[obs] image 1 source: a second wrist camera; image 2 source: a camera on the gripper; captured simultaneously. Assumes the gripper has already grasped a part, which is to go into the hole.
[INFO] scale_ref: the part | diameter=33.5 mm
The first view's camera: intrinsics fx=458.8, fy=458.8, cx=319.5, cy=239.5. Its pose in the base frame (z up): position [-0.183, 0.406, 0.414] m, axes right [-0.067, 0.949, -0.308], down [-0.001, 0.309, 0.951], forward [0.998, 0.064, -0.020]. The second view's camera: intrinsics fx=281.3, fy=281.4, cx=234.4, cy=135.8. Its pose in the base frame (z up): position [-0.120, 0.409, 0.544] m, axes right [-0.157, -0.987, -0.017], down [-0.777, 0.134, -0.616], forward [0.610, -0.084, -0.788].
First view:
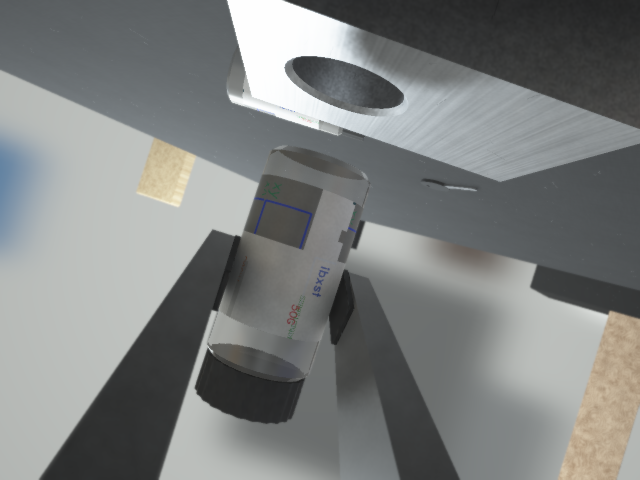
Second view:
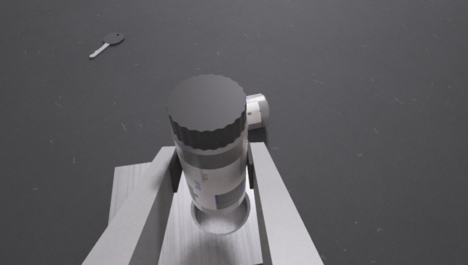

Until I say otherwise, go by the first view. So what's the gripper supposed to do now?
It's lined up and straight, so slide it straight in.

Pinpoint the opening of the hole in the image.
(345, 89)

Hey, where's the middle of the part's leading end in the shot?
(322, 163)

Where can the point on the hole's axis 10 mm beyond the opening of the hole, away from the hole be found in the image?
(336, 119)

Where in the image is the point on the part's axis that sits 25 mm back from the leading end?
(297, 238)

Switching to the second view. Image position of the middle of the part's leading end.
(218, 190)

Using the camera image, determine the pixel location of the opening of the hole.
(220, 205)

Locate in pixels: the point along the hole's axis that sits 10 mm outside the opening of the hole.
(219, 199)

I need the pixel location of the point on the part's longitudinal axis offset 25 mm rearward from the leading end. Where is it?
(215, 169)

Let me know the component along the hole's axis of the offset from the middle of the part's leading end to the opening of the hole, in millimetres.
25.1

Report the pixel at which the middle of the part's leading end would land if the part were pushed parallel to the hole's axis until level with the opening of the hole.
(220, 207)

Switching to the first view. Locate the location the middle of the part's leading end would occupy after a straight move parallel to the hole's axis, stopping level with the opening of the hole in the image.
(346, 88)
